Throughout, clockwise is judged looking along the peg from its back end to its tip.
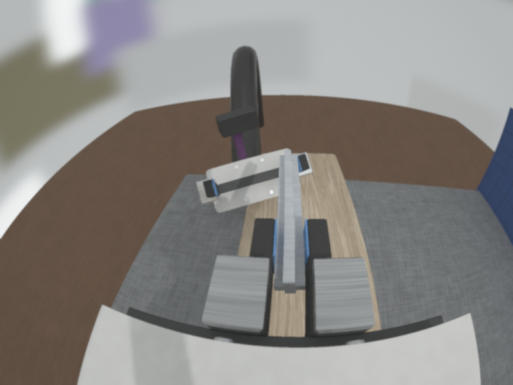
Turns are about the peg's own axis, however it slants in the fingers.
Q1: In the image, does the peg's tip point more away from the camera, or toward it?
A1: Away
